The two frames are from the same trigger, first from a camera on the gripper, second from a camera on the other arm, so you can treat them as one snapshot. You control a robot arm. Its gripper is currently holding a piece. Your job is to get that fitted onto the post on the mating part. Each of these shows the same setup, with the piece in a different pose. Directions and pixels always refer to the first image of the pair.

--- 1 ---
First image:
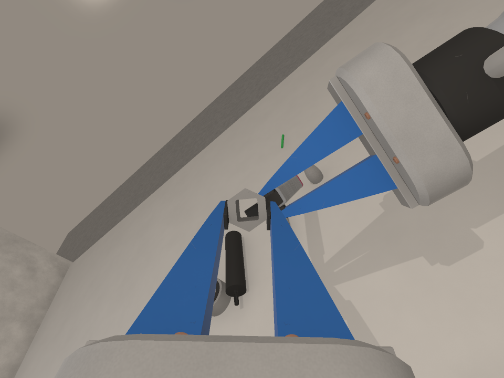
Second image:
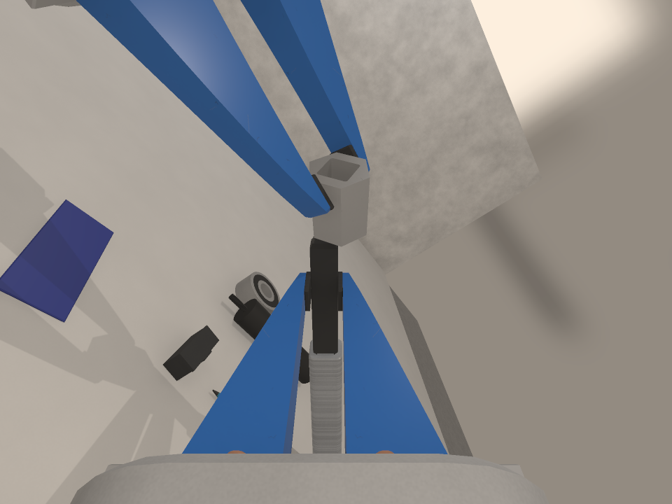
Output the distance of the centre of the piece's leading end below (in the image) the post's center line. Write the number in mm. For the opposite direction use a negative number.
-7.2
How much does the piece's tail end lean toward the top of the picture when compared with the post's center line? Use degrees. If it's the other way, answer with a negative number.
11
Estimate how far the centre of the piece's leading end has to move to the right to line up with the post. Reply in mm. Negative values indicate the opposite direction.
1.7
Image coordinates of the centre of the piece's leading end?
(248, 207)
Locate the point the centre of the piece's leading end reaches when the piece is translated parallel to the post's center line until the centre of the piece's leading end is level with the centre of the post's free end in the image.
(252, 205)

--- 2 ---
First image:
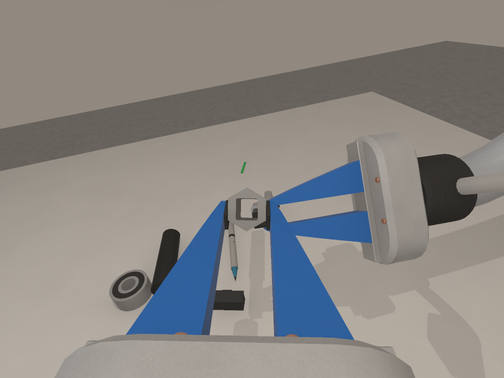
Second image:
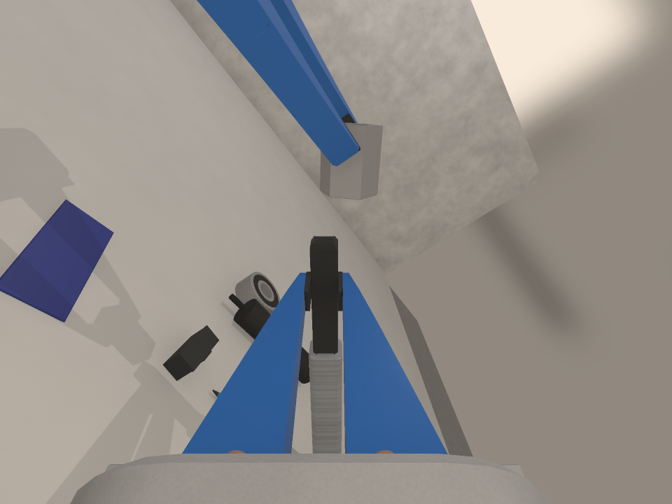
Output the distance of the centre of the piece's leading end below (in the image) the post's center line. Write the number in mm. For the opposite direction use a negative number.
-10.0
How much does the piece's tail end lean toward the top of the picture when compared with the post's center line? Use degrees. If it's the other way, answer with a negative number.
2
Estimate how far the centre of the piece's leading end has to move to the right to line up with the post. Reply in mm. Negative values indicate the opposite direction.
7.9
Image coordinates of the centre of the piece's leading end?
(250, 208)
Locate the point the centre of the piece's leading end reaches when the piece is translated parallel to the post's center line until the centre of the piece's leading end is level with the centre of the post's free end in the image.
(250, 207)

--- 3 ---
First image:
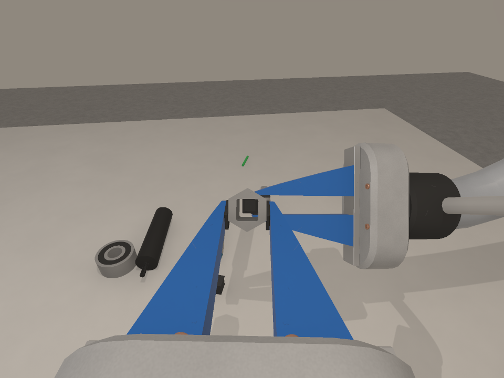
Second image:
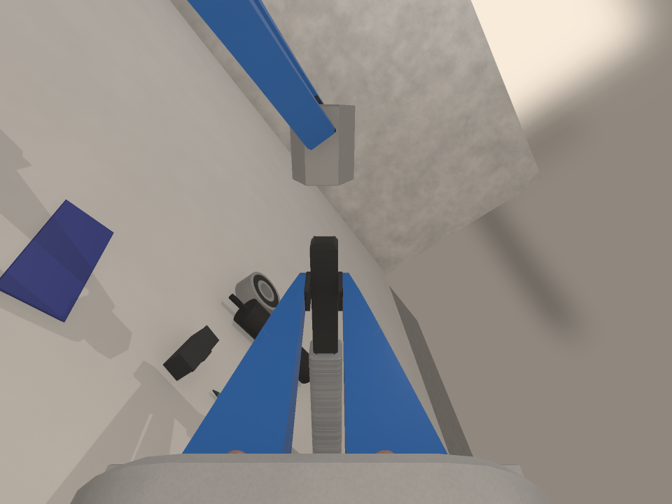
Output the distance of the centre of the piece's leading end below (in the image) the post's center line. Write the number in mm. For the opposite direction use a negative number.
0.0
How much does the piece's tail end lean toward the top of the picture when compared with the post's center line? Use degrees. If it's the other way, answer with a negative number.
0
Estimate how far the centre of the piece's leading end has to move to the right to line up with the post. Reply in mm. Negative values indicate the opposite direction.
0.0
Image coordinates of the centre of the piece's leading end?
(248, 207)
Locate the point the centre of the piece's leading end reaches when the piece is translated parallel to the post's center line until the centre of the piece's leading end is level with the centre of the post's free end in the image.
(250, 205)

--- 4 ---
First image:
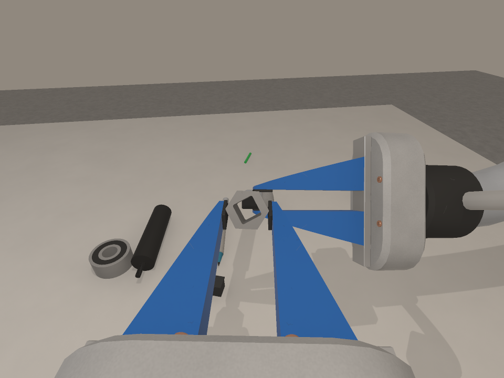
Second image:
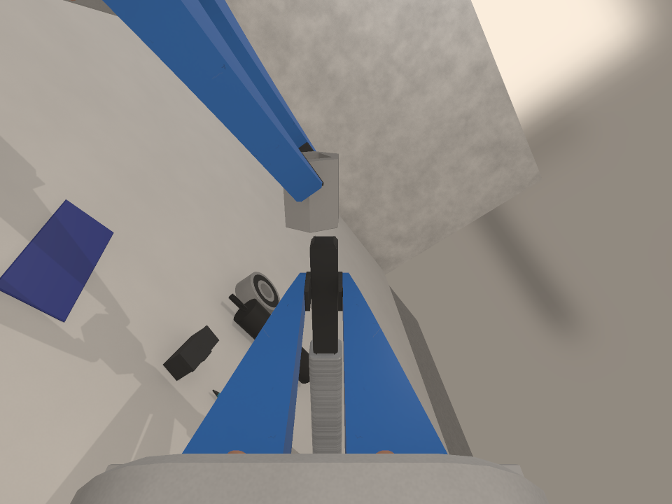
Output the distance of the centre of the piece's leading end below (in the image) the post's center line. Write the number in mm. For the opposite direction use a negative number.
4.8
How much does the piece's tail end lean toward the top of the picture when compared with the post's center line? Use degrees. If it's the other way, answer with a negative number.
0
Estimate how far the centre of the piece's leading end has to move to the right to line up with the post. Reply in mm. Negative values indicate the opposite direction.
0.3
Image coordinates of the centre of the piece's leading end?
(249, 207)
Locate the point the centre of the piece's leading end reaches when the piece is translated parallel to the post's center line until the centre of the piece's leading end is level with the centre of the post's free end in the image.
(249, 207)
